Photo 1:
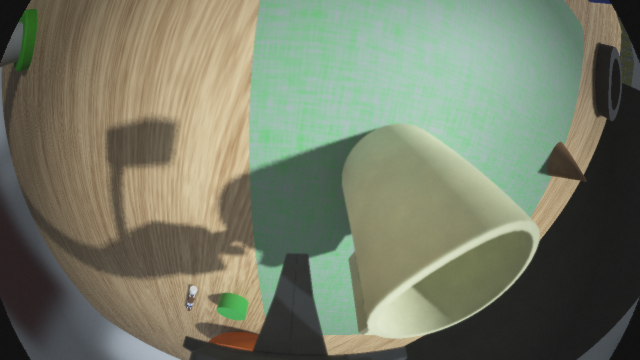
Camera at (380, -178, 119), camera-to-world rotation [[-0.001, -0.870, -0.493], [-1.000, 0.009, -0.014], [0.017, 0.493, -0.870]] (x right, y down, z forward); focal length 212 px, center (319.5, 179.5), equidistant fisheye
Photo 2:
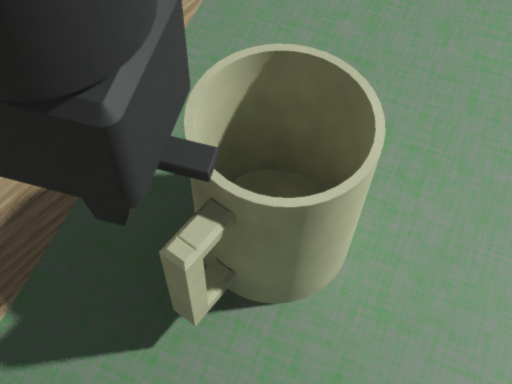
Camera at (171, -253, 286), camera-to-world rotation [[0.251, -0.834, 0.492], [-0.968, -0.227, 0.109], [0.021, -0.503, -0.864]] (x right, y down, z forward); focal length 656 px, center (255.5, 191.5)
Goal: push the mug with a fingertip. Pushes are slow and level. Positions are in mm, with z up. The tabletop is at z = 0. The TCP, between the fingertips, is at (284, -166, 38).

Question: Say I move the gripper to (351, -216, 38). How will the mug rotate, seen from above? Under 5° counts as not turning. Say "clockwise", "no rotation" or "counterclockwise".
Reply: clockwise
